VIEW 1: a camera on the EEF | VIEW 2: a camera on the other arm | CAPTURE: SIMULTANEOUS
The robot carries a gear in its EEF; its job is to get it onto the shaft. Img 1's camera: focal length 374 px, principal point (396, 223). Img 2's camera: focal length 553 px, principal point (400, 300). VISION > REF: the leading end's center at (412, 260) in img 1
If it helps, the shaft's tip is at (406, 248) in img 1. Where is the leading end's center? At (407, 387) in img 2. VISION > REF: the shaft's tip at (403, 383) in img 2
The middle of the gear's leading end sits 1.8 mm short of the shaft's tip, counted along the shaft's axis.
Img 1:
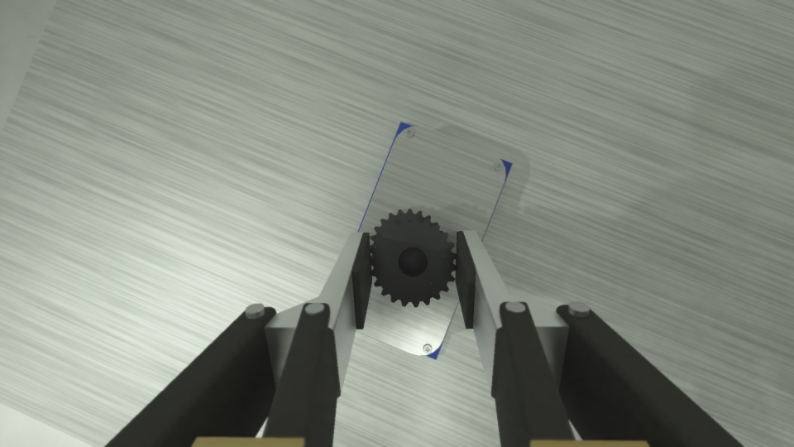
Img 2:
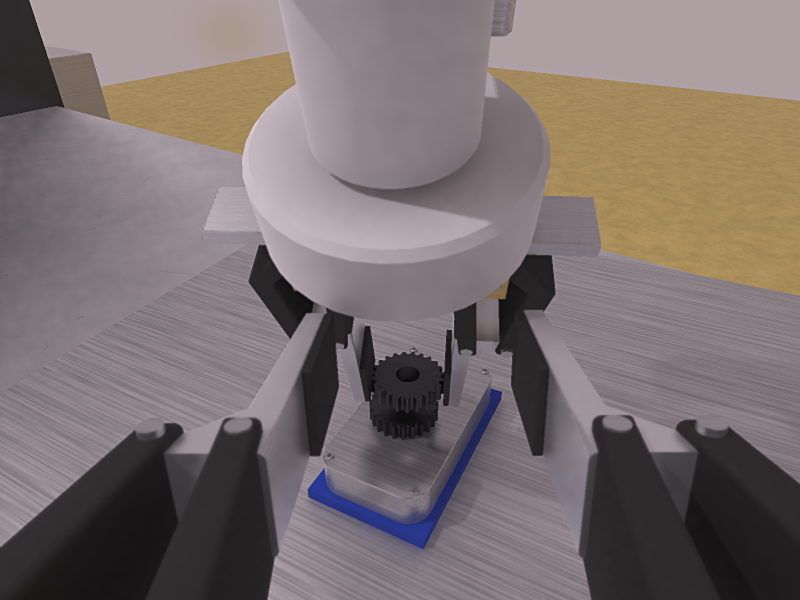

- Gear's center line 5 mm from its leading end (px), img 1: (412, 261)
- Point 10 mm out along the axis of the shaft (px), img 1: (406, 249)
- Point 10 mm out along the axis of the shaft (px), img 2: (403, 367)
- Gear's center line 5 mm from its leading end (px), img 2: (407, 379)
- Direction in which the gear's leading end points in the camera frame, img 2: [0.00, 0.84, 0.54]
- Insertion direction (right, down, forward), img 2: [0.01, 0.84, 0.54]
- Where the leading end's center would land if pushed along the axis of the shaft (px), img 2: (407, 390)
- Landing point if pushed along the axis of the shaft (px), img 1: (412, 260)
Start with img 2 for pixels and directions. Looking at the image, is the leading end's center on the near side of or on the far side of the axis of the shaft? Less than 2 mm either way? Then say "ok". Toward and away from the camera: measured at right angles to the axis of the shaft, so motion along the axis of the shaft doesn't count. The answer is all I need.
Near side
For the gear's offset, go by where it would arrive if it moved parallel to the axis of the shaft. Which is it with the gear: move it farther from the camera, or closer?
Move it farther from the camera, 5 mm.
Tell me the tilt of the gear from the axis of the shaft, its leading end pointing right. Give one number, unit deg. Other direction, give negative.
-1
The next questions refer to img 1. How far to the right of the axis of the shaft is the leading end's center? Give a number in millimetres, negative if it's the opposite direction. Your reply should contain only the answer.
2
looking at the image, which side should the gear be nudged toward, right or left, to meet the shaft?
left
